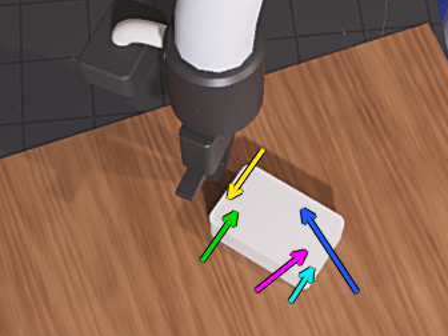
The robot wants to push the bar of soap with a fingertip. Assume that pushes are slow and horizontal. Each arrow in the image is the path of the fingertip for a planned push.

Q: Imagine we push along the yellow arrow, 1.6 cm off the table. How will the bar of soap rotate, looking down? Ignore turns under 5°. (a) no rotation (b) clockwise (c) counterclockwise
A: c
